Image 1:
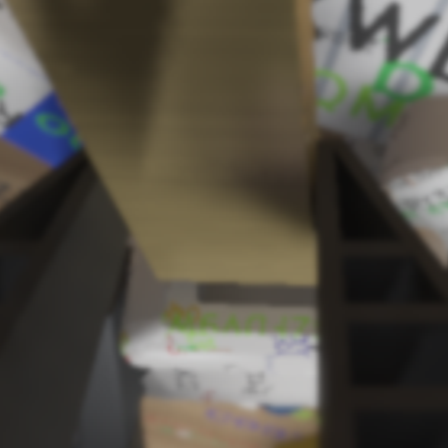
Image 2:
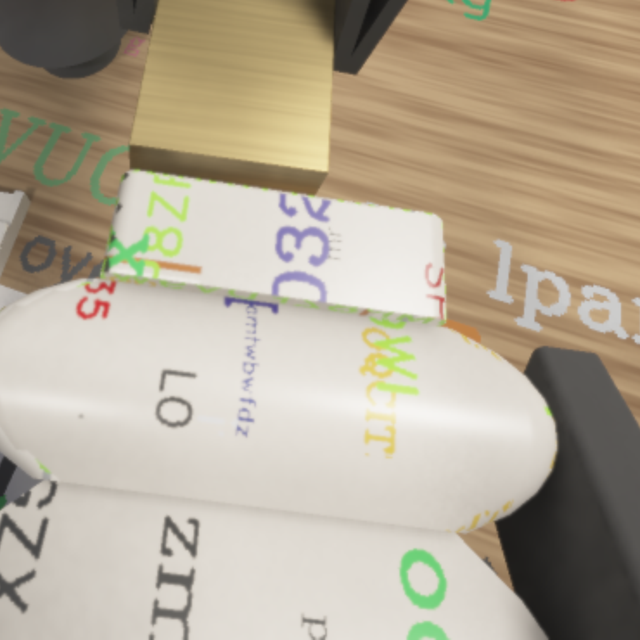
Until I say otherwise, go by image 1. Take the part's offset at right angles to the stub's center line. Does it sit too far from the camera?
No.

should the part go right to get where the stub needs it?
no

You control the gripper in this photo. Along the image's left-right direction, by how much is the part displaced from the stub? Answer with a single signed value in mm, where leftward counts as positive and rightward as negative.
-5.0 mm
